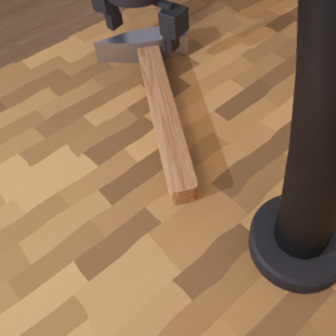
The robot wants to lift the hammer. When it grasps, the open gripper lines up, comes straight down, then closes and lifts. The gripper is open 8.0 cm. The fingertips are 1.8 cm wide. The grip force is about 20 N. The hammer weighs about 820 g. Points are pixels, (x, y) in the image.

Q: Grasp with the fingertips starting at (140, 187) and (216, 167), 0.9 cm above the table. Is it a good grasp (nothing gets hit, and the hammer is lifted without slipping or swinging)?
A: No
